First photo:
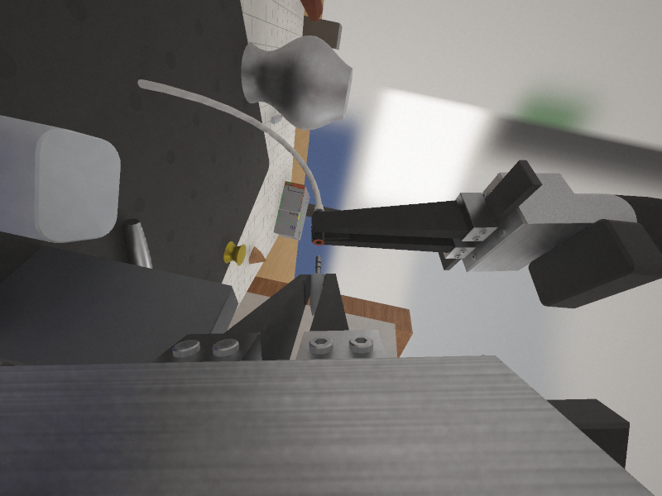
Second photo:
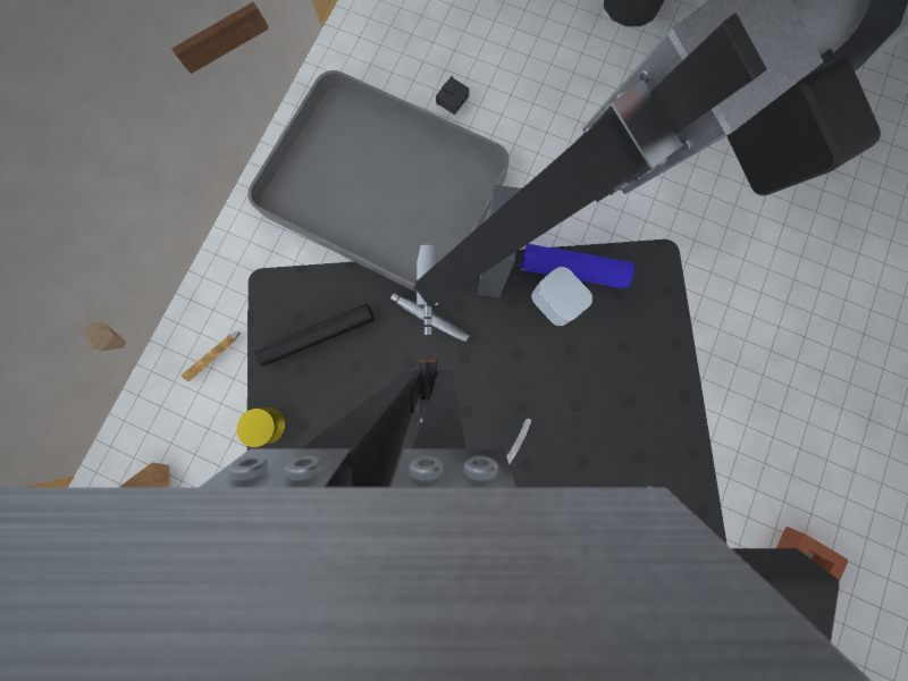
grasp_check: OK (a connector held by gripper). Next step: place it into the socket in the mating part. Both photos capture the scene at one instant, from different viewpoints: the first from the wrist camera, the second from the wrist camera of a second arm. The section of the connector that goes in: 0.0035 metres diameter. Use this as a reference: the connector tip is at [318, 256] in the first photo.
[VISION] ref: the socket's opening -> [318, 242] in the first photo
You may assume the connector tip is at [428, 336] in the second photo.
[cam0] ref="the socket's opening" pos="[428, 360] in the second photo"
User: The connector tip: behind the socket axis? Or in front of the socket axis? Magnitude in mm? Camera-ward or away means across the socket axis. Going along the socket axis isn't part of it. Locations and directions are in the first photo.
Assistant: 0.0 mm
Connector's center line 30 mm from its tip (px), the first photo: [317, 300]
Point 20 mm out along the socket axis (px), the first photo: [318, 268]
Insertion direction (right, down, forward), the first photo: [-0.02, -0.86, 0.51]
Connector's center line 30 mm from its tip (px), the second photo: [427, 268]
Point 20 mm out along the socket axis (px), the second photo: [427, 316]
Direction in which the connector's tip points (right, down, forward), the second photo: [0.00, 1.00, 0.07]
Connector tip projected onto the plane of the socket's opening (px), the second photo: [428, 360]
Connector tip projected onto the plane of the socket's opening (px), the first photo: [318, 242]
